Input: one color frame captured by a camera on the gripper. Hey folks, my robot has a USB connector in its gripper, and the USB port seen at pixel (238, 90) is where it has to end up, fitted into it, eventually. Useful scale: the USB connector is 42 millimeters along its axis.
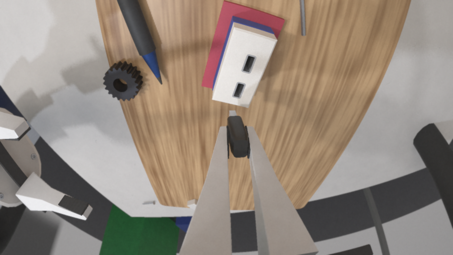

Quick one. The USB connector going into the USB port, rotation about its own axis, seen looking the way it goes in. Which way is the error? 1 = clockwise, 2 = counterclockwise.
2

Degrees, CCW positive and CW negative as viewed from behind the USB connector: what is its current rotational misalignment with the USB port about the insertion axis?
15°

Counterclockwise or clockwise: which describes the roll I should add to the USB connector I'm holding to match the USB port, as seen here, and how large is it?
Clockwise, 15°.

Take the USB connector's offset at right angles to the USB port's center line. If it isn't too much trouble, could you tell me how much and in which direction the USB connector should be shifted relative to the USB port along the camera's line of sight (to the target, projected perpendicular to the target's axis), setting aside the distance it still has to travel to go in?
14.4 mm toward the camera

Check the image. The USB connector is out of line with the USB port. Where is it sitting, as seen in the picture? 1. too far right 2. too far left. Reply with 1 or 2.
2

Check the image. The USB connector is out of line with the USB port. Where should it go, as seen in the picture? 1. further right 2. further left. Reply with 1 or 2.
1

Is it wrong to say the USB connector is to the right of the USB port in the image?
Yes

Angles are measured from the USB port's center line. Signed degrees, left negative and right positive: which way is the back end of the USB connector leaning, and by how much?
+7°

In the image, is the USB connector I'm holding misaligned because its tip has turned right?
No

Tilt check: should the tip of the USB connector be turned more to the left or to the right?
right

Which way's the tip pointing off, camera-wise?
Away from the camera.

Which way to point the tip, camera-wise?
Toward the camera.

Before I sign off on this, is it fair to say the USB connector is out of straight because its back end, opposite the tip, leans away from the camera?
No
